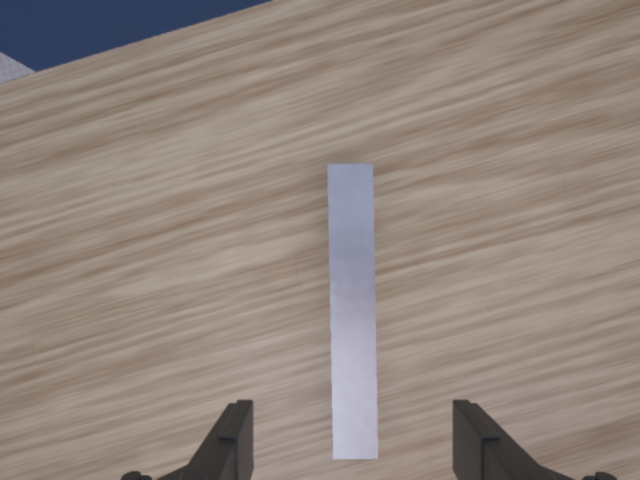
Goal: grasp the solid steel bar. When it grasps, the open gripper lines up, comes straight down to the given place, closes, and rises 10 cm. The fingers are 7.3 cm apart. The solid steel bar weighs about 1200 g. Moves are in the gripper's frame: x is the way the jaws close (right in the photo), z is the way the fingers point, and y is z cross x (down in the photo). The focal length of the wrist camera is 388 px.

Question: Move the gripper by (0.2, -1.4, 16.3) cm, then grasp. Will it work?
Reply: Yes

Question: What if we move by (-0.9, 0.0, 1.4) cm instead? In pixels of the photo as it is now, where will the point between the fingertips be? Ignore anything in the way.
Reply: (327, 416)

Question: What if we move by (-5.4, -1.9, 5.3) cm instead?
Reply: (237, 342)

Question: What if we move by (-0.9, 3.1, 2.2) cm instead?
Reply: (328, 478)
